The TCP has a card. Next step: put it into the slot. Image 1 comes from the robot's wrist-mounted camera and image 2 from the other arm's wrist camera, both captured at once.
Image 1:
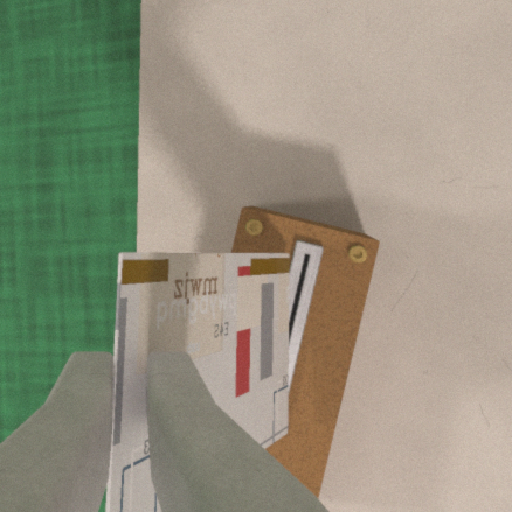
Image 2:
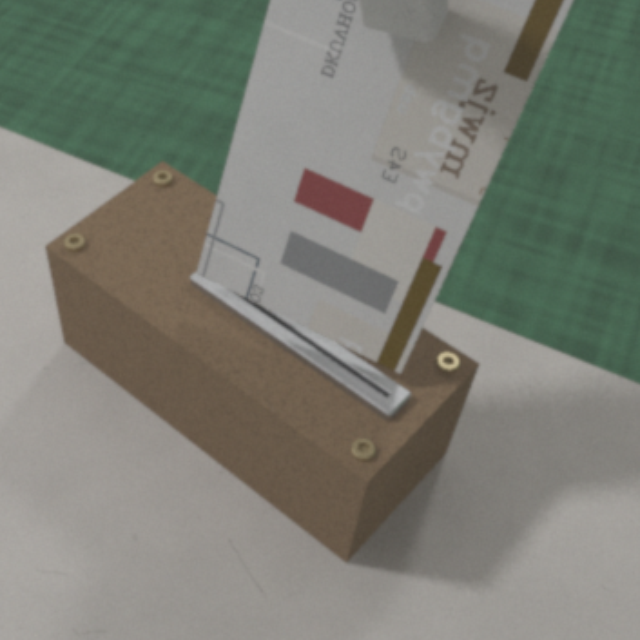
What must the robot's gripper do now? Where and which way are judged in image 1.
Swing the card's rear end 20° to the right and 5° toward the bottom of the picture, pivoting on its tip. Turn it 13° clockwise, as seen from its rear end. Then push it straight in.
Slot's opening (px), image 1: (287, 337)
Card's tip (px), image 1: (287, 340)
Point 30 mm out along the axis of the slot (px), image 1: (285, 365)
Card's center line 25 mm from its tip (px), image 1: (253, 352)
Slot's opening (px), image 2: (295, 331)
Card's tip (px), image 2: (296, 322)
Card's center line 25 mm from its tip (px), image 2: (329, 230)
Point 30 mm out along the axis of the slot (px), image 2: (306, 242)
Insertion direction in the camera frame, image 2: [0.00, 0.58, 0.82]
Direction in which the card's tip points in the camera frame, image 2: [-0.23, 0.75, 0.61]
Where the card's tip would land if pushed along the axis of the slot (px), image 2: (295, 331)
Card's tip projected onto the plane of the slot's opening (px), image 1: (287, 338)
